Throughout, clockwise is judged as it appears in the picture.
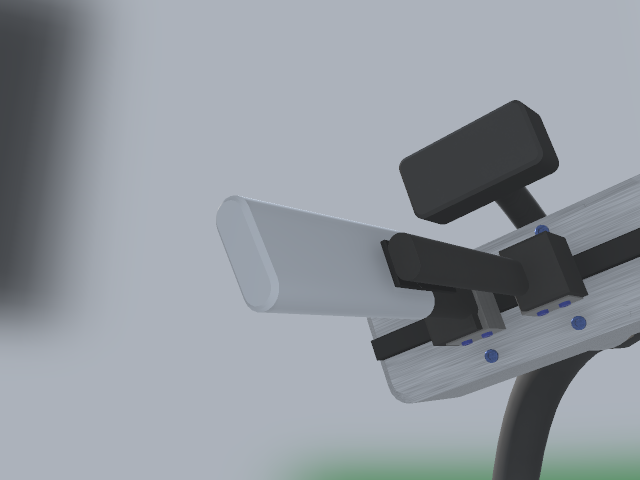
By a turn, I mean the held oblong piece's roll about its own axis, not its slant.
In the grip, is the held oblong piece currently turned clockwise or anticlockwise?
Anticlockwise

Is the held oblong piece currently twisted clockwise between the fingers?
No
